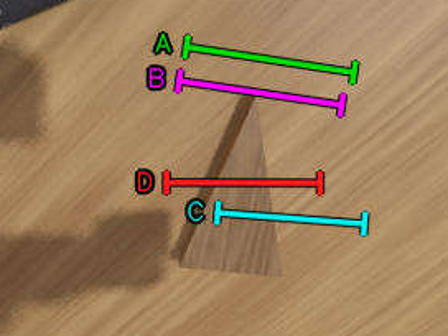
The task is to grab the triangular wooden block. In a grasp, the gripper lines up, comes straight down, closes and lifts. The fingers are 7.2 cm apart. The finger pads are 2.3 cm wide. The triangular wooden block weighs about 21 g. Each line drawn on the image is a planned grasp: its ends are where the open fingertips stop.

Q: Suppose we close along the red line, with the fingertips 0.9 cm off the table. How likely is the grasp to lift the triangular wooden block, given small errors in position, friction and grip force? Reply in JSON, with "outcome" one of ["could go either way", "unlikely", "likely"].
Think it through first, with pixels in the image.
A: Open fingertips: [166, 182] and [320, 183]
Way in: clear.
The fingers overlap it by 0.7 cm from their tips.
Width at the pads: 3.1 cm
Once gripped, the pads press on it about 15° from head-on.
Weight: about 21 g
Center of mass: [237, 213], 1.5 cm horizontally from the middle of where it's gripped
The pads can hold that.
Answer: {"outcome": "likely"}
